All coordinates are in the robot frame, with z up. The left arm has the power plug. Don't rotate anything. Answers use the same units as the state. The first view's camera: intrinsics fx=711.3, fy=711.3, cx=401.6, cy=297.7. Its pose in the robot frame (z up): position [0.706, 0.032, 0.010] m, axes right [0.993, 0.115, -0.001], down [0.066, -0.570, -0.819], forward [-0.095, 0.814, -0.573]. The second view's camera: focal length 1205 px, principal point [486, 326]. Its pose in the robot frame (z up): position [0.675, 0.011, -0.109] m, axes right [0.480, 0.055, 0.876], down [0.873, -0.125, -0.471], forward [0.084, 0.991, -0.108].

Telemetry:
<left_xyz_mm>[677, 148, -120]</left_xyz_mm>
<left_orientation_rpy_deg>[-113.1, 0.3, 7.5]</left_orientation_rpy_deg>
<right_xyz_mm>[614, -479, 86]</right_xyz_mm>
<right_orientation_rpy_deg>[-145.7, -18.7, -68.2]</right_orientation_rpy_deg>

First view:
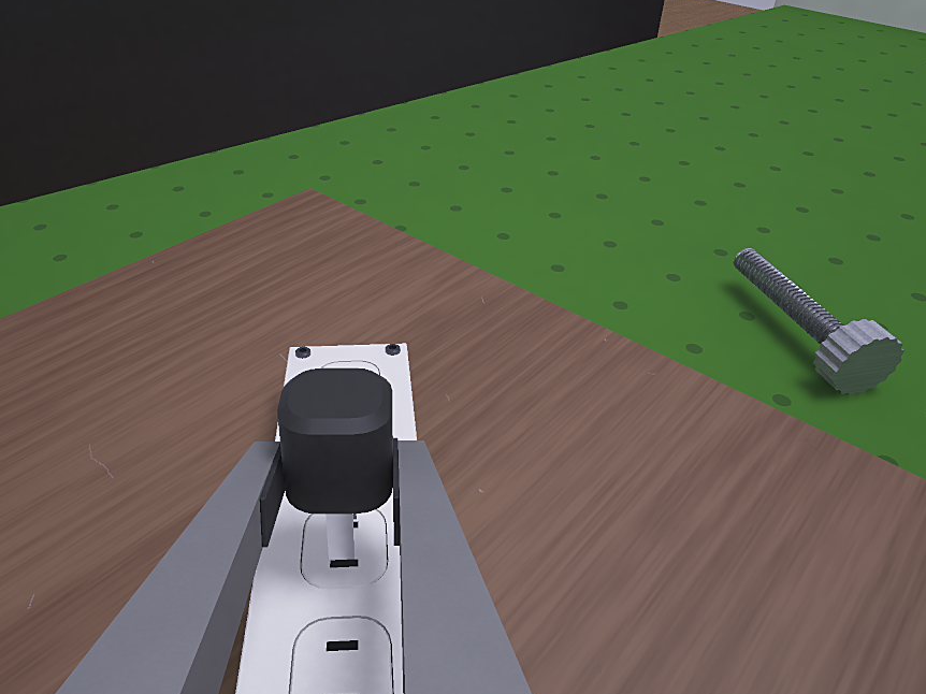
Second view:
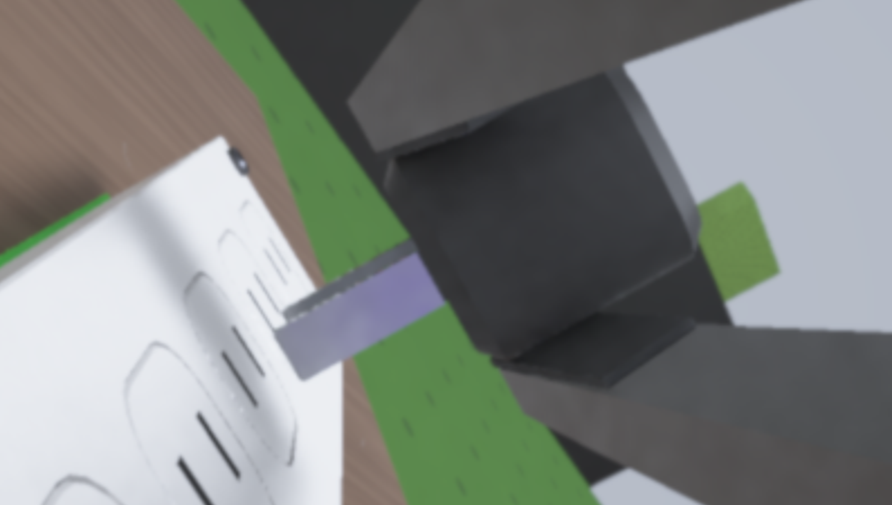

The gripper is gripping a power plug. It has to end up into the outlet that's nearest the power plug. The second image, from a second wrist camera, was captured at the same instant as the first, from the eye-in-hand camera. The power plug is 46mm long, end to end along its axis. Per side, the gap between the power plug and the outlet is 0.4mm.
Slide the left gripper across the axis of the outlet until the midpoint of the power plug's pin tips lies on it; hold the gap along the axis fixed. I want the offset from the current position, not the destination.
[-1, 3, 0]
